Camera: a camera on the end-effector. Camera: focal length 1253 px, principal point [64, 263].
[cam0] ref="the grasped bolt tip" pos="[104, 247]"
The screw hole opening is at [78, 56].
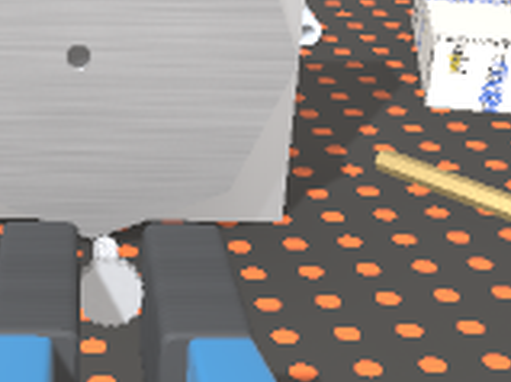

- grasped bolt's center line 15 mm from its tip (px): [109, 289]
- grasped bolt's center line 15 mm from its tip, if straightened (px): [107, 312]
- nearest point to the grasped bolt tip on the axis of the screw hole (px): [79, 235]
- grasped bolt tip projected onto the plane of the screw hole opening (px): [96, 66]
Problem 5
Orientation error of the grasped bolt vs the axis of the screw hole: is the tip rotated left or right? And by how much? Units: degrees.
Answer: left, 1 deg
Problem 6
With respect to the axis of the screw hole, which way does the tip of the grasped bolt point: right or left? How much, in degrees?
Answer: left, 1 deg
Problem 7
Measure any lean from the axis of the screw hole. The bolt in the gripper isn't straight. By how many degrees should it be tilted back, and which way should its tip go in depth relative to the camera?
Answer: 11°, tip toward the camera
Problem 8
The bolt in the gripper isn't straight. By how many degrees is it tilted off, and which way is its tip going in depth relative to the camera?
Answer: 11°, tip away from the camera
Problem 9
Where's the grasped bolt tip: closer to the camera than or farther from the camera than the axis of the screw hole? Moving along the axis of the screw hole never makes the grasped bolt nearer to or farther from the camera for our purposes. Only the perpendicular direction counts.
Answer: farther
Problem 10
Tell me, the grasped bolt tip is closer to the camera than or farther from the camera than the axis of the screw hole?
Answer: farther
